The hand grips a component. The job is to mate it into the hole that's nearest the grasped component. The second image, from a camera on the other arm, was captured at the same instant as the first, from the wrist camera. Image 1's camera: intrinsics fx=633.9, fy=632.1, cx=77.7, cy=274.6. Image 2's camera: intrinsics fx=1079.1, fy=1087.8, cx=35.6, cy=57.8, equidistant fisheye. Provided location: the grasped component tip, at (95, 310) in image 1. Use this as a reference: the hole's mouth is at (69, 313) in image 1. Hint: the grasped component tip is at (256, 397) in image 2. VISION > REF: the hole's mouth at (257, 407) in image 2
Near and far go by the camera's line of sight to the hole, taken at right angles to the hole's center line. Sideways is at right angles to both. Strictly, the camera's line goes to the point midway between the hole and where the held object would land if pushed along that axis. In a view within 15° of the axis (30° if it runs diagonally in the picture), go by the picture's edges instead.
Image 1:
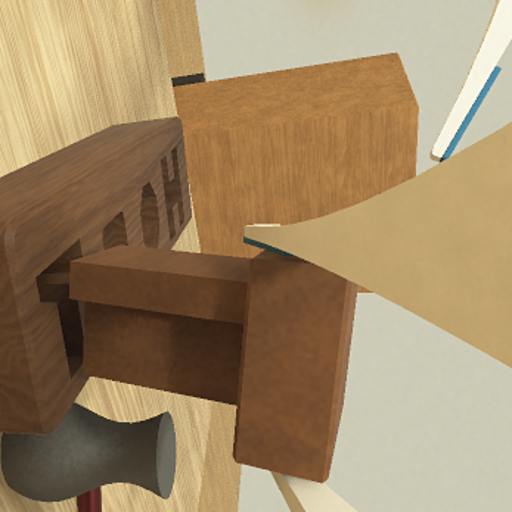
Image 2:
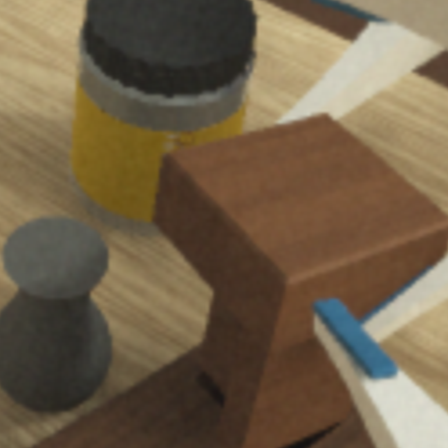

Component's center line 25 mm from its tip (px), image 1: (179, 323)
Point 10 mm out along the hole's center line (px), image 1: (102, 312)
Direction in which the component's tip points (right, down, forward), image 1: [-0.90, -0.12, 0.43]
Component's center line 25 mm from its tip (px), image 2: (274, 326)
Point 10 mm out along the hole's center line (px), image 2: (264, 387)
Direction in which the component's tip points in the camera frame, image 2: [-0.05, 0.87, 0.50]
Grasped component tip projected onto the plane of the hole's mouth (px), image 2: (251, 411)
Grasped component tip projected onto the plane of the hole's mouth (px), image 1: (72, 311)

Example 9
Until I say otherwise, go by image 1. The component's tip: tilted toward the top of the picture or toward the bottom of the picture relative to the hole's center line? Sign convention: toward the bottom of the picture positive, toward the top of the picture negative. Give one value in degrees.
-9

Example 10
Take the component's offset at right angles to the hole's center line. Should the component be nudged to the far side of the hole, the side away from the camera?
No

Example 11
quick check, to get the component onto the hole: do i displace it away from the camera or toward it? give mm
toward the camera, 2 mm

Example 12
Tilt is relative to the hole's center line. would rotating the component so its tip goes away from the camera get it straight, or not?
no

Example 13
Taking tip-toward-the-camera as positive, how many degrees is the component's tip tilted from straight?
-4 degrees

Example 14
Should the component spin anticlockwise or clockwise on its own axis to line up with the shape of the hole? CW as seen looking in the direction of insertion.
Anticlockwise

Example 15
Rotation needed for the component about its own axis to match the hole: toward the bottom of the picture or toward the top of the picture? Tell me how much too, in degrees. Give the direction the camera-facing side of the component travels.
10° down

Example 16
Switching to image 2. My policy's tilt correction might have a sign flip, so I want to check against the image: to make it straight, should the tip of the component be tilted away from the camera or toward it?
The tip should be tilted away from the camera.

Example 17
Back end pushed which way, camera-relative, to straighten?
Toward the camera.
